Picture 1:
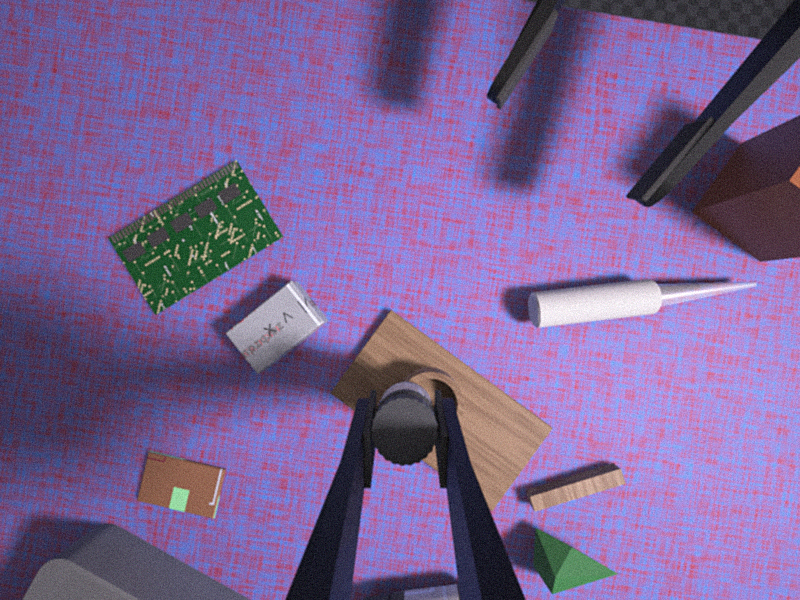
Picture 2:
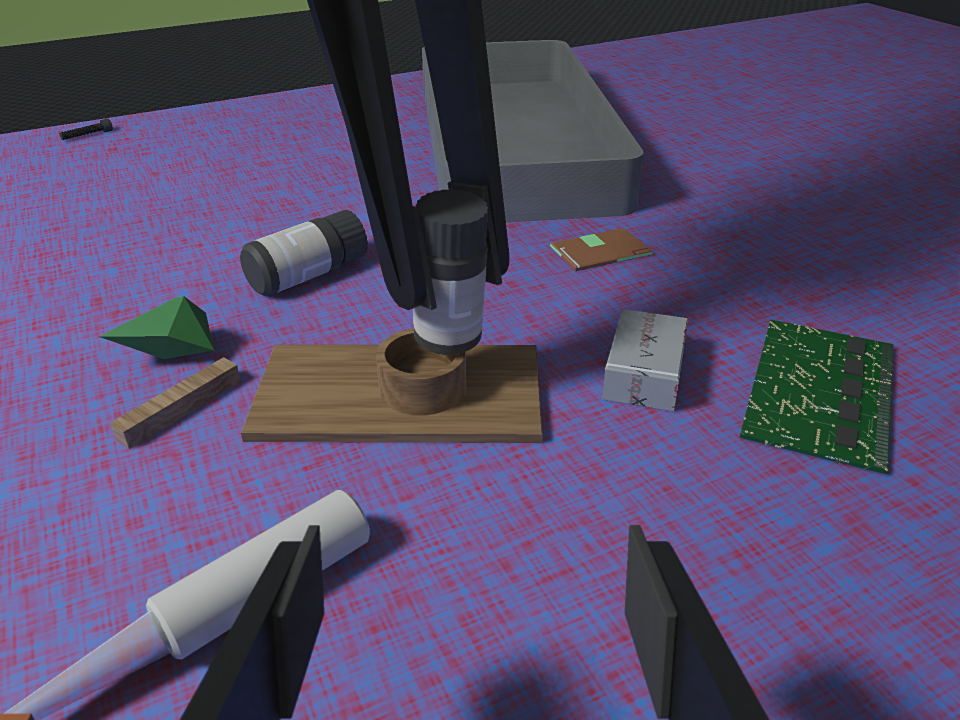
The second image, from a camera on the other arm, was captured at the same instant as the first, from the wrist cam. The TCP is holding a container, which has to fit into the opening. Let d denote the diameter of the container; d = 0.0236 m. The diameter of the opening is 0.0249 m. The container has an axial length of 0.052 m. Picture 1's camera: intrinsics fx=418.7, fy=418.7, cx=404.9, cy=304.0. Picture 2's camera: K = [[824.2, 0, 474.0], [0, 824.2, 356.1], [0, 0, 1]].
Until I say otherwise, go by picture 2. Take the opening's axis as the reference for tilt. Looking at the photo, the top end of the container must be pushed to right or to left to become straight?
left

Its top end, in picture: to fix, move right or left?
left

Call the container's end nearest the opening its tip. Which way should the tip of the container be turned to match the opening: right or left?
Right

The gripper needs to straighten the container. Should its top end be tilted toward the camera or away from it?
away

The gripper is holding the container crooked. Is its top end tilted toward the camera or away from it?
toward

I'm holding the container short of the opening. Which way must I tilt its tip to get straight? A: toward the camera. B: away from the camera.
A

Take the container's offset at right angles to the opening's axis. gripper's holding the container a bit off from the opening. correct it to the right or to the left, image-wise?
to the left

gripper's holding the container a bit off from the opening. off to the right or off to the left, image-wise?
to the right

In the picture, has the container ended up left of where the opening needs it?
No

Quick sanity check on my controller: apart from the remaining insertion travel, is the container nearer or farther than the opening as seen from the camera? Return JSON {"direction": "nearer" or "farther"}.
{"direction": "farther"}
